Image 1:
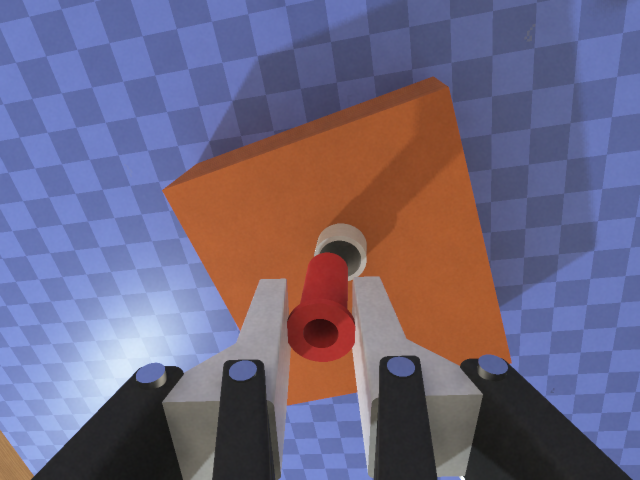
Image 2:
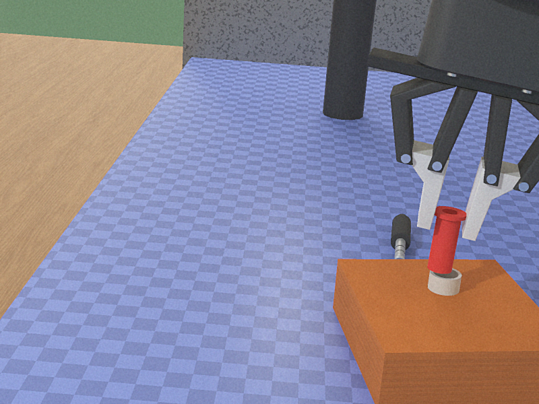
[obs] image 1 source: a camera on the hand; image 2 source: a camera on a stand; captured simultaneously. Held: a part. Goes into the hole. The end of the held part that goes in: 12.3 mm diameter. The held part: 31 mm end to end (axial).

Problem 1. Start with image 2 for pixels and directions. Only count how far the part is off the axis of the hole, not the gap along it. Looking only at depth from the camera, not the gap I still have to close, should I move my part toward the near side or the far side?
Toward the far side.
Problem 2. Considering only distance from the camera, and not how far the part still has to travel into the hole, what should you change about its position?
Move it farther from the camera
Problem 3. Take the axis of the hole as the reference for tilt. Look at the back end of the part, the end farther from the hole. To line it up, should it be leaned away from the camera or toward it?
Toward it
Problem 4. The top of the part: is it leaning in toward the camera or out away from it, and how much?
Out away from the camera, 3 degrees
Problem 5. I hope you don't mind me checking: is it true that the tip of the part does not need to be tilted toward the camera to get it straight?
Yes
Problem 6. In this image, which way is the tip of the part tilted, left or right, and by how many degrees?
Left, 2 degrees
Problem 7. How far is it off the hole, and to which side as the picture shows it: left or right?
3.4 mm to the left
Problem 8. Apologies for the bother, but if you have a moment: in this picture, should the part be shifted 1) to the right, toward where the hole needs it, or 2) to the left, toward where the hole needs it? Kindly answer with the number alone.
1
